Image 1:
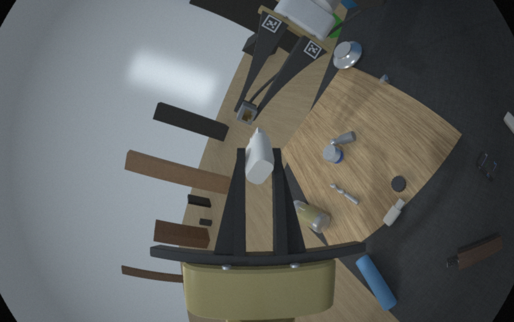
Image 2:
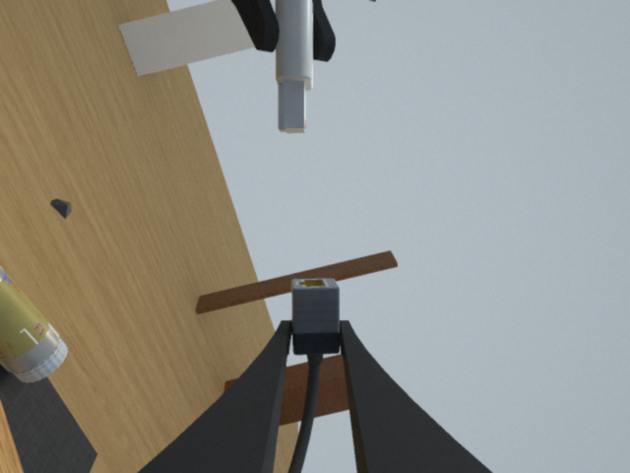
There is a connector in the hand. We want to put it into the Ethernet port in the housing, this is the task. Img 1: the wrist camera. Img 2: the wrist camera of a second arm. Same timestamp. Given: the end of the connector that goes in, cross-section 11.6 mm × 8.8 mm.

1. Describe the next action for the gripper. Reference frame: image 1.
Turn the connector 5.3° counterclockwise, as seen from its back end. Shift the connector 0.0090 m left and 0.0034 m away from the camera. Then guide it straight in.

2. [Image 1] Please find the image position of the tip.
[257, 135]

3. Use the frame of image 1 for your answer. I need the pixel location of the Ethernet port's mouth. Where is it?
[246, 115]

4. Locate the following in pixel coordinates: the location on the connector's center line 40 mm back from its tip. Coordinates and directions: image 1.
[259, 166]

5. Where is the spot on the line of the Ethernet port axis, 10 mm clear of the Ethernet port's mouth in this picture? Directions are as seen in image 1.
[246, 119]

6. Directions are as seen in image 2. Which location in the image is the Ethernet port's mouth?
[314, 283]

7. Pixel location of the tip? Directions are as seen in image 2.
[295, 130]

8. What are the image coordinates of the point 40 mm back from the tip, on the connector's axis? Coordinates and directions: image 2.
[294, 7]

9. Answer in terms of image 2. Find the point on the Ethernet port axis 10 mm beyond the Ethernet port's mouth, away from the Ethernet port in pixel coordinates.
[314, 256]

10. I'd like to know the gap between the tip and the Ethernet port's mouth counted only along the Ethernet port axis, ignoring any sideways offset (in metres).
0.0539 m

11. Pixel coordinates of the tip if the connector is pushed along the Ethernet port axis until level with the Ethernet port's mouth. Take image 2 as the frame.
[296, 287]

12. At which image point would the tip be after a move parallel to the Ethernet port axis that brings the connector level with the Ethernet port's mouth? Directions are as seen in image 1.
[255, 112]
